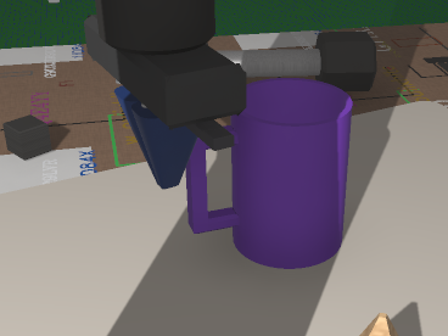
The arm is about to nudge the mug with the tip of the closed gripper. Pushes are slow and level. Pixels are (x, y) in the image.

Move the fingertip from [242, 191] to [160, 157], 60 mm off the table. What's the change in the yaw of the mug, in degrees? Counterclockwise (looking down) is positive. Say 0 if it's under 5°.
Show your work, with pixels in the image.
In the image, it goes mostly left.
The center of mass is at [279, 181]. Projected to the push's height, it's at [280, 153].
The push's line passes below the center of mass.
Pushing left, below the center of mass, turns it clockwise.
Answer: -24
